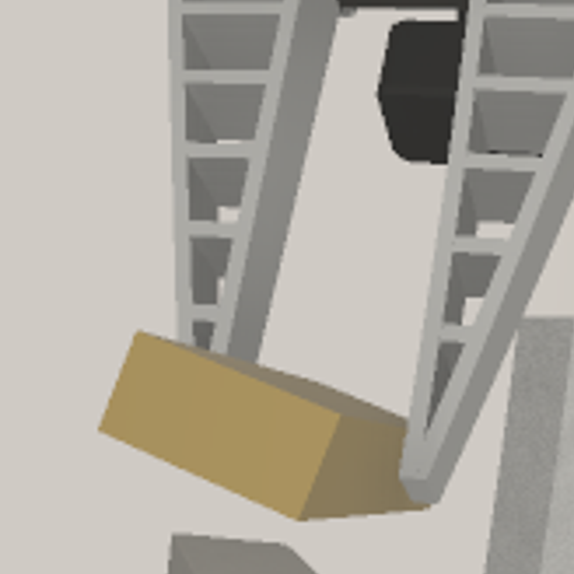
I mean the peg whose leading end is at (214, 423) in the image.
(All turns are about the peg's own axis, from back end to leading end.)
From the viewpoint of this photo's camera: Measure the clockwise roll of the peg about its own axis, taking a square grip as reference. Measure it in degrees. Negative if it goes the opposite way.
16

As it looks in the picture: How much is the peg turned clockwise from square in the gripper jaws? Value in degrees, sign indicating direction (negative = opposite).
16

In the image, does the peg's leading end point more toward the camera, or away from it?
toward
